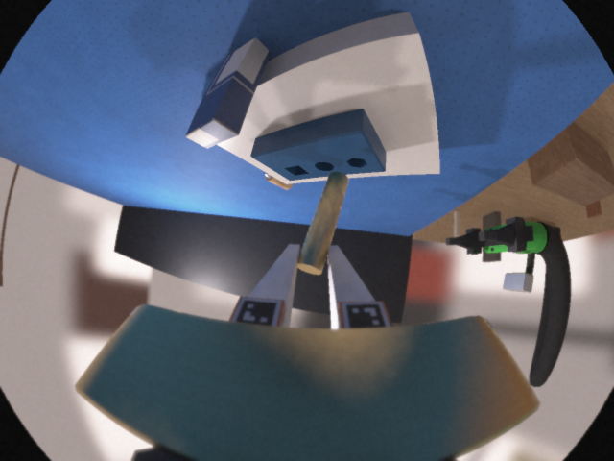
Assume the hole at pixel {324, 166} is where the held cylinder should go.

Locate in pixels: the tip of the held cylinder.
x=338, y=179

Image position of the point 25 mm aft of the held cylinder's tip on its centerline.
x=329, y=205

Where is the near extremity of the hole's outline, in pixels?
x=324, y=162

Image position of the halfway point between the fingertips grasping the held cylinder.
x=313, y=247

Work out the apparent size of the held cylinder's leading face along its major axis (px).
21

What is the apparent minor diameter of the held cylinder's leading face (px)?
14

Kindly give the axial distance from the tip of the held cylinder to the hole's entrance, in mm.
14.2

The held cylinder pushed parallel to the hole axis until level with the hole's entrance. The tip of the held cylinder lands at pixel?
x=340, y=162

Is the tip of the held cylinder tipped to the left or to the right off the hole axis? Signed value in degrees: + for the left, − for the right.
-9

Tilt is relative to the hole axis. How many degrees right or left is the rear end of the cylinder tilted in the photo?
9° left.

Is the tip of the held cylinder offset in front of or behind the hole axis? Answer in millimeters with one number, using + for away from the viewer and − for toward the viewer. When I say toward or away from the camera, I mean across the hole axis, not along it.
-11.2

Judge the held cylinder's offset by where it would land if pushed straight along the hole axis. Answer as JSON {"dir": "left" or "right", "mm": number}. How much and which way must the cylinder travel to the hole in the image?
{"dir": "left", "mm": 12.0}

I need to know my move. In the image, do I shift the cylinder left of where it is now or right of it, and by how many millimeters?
Left of it, 12.0 mm

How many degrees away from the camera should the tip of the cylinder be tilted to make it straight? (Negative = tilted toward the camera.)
-18°

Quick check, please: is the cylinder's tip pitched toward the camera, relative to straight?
No
